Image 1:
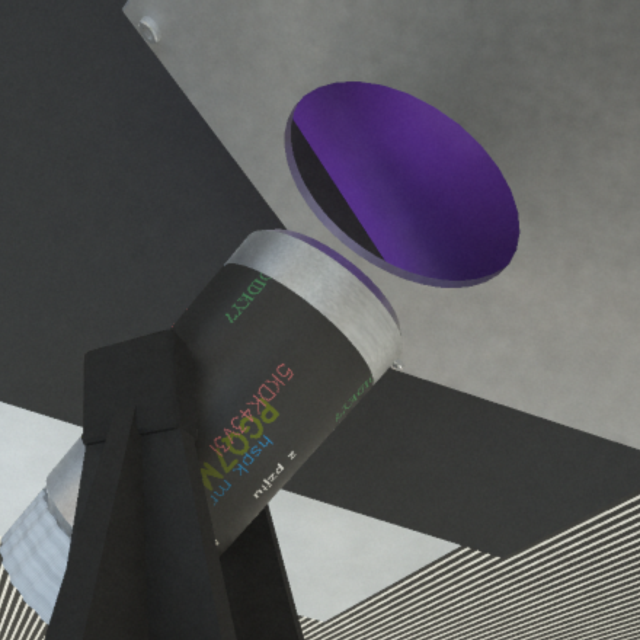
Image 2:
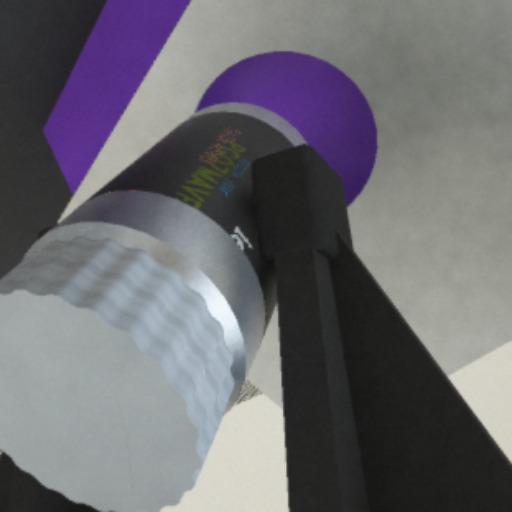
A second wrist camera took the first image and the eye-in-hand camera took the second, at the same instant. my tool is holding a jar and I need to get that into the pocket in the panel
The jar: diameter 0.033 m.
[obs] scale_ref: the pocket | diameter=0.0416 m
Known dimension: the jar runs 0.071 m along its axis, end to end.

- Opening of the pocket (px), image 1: [386, 199]
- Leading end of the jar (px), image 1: [326, 291]
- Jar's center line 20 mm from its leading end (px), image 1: [249, 379]
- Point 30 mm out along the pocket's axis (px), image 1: [262, 343]
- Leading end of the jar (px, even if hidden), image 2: [238, 178]
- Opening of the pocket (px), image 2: [276, 147]
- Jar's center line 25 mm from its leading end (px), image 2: [199, 231]
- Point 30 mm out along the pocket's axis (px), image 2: [241, 199]
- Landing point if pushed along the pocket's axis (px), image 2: [256, 154]
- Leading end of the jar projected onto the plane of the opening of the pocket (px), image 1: [387, 220]
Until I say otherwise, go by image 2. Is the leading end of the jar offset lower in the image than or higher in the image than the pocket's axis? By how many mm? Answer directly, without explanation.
Lower, 2.5 mm
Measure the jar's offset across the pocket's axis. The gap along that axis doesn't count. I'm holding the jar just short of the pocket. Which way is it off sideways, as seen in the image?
Left.
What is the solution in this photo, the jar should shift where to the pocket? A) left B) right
B
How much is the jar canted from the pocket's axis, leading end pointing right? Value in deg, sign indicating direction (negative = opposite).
0
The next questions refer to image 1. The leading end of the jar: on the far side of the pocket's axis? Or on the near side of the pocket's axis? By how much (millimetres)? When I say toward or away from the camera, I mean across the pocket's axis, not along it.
Far side, 4.5 mm
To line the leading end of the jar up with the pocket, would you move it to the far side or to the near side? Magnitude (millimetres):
Near side, 4.5 mm
